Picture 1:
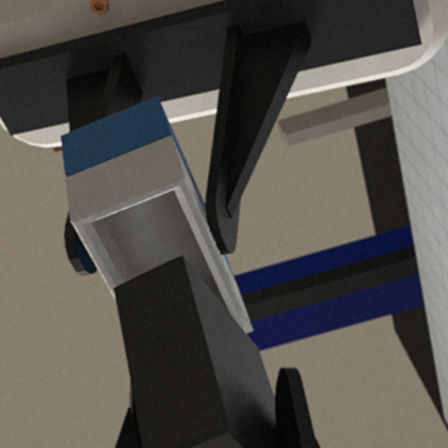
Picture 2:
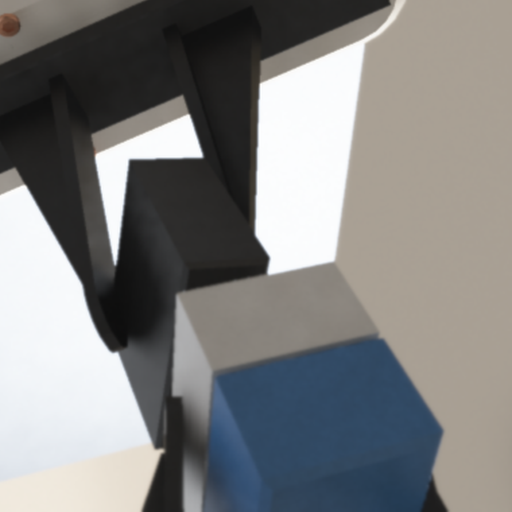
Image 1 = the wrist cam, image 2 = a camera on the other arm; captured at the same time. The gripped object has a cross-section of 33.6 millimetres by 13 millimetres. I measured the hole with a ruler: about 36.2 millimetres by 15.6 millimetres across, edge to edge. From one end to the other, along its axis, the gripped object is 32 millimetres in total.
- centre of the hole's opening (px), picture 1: (168, 280)
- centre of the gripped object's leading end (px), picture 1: (189, 317)
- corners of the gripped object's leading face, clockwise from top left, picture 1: (118, 285), (179, 255), (252, 345), (198, 369)
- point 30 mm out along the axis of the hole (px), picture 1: (202, 413)
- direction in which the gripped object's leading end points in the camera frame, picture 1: [-0.16, -0.64, 0.75]
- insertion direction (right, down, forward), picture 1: [-0.13, -0.53, 0.84]
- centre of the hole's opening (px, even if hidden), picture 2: (243, 385)
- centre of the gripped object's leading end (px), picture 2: (212, 360)
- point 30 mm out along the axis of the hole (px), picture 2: (176, 244)
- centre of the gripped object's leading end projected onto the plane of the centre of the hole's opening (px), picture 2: (231, 401)
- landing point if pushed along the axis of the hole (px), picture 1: (181, 287)
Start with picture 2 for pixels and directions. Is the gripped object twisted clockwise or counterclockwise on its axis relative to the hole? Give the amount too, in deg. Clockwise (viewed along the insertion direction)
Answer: counterclockwise, 8 deg
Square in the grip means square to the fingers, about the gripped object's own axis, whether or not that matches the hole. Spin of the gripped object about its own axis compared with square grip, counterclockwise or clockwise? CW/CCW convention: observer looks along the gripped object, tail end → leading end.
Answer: counterclockwise
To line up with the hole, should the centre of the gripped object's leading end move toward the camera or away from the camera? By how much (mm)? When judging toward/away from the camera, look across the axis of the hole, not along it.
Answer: toward, 2.0 mm
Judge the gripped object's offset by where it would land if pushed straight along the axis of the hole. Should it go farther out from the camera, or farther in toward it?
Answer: Farther in toward the camera, 2.0 mm.
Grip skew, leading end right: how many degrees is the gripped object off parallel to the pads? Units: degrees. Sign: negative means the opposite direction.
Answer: +10
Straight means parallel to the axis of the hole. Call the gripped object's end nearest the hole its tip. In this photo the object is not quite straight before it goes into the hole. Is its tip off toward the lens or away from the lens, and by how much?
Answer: Toward the lens, 8°
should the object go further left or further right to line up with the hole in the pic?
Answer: further right
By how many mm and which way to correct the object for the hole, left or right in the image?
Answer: 2.5 mm right
